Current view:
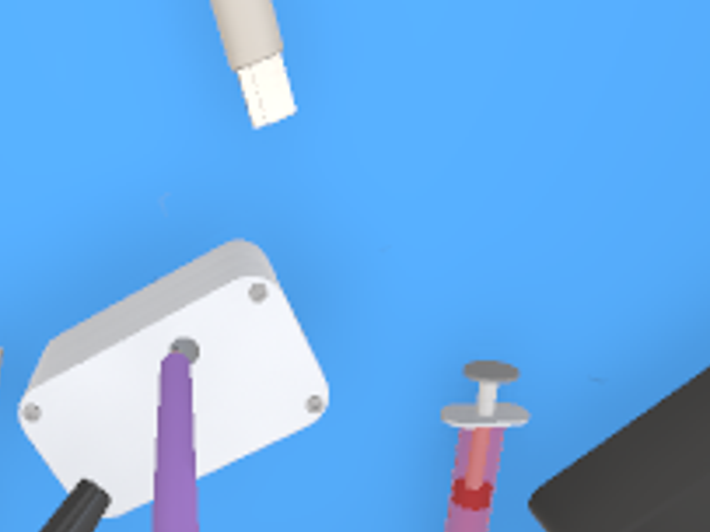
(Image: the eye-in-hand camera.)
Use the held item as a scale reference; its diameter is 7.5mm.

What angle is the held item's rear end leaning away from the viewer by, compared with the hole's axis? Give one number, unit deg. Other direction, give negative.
0.0
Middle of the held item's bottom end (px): (175, 349)
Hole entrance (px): (184, 351)
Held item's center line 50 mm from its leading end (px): (175, 433)
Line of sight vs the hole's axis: 19.8°
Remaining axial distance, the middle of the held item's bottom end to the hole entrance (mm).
Hard to tell at this size: roughly 0 to 11 mm. A closer look would settle it.
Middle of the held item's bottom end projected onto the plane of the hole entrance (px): (175, 349)
